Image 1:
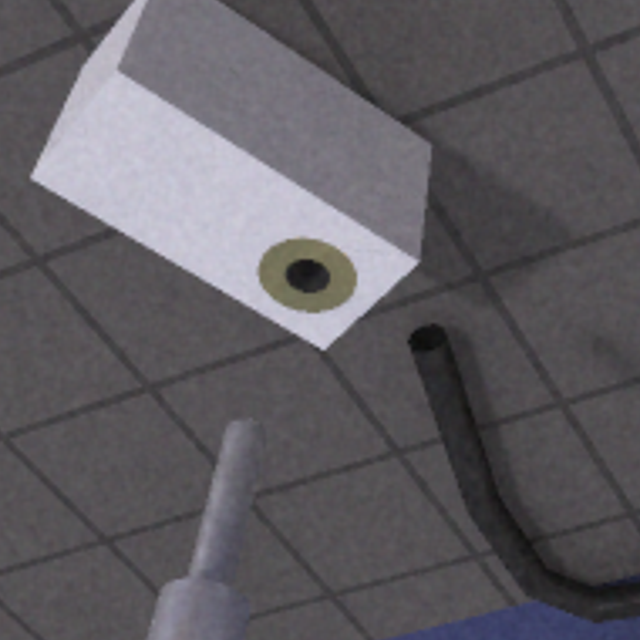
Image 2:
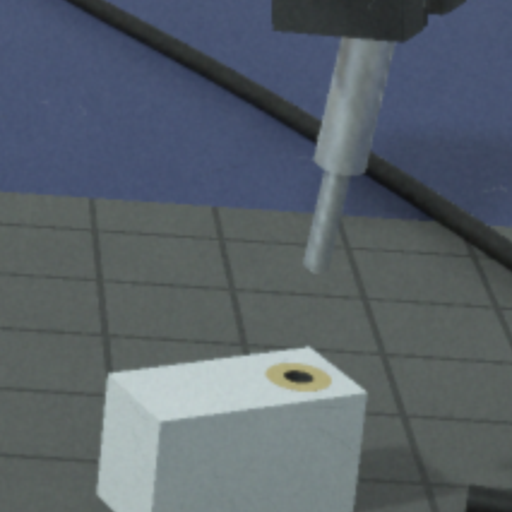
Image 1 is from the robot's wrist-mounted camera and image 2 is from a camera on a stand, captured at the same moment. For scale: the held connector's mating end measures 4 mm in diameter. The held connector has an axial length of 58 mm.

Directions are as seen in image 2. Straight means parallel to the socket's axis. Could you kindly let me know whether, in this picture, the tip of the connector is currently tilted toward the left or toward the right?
The tip is tilted toward the left.

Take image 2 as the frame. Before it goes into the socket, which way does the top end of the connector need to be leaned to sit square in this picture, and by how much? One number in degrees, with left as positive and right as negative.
6°

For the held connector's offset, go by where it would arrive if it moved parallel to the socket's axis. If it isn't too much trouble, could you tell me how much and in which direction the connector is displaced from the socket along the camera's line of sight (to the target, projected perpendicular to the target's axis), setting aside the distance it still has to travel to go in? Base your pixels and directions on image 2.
3.5 mm toward the camera

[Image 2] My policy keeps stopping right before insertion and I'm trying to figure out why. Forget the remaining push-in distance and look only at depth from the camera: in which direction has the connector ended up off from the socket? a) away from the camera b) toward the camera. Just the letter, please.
b

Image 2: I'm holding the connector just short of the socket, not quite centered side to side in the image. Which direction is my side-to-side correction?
Leftward.

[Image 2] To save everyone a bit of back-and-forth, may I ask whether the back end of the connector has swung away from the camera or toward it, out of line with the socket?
Toward

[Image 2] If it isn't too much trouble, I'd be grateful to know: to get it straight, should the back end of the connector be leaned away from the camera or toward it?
Away
